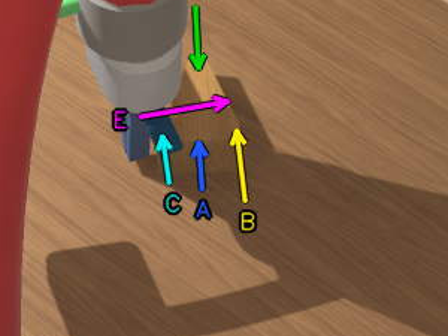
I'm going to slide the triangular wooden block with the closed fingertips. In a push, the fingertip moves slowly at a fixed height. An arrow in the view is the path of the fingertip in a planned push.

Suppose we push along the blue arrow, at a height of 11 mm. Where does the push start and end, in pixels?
From (202, 189) to (198, 143)

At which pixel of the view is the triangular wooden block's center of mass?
(199, 122)

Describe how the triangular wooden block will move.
It slides along with almost no turn.
